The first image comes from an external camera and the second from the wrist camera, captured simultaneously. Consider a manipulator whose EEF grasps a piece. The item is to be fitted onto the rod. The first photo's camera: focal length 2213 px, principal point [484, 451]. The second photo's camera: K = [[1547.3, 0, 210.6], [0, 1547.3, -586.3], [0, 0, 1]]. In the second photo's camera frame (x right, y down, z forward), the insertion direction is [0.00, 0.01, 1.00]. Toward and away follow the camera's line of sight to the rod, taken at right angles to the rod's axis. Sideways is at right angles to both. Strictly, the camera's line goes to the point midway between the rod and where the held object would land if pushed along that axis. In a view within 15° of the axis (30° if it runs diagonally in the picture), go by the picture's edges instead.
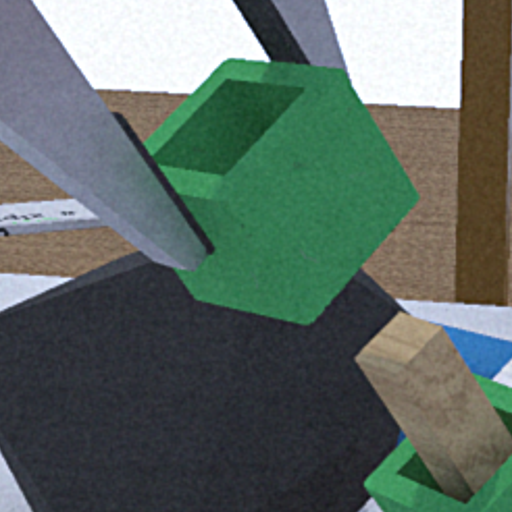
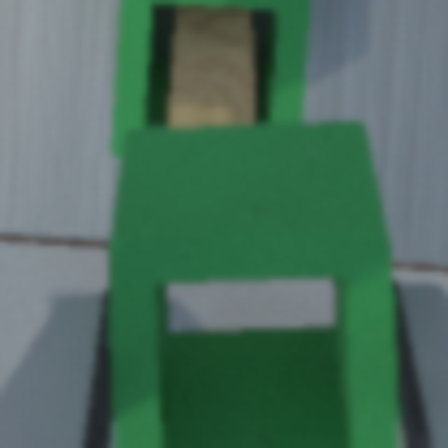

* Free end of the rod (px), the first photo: [398, 342]
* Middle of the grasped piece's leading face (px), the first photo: [307, 249]
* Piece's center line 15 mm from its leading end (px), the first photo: [240, 147]
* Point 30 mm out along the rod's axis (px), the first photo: [272, 149]
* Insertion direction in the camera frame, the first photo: [0.43, 0.67, 0.61]
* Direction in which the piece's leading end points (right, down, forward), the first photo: [0.43, 0.67, 0.61]
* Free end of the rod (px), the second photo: [210, 149]
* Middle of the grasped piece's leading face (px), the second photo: [249, 245]
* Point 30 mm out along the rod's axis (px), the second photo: [207, 332]
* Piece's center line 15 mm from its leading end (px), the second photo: [253, 351]
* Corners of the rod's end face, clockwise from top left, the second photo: [170, 104], [255, 110], [249, 195], [164, 189]
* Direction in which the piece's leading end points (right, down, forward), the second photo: [0.00, 0.01, 1.00]
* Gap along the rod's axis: 18.3 mm
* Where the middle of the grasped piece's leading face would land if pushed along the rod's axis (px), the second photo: [245, 145]
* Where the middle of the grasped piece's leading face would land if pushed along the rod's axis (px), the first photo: [382, 363]

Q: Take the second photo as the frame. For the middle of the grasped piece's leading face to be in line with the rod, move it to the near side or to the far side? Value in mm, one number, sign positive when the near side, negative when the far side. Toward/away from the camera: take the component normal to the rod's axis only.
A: -0.4

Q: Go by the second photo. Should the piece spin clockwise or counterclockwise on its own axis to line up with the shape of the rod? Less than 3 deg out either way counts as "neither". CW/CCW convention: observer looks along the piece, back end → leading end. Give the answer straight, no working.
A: Clockwise

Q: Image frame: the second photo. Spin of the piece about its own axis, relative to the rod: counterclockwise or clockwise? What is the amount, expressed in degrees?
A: Counterclockwise, 6 deg
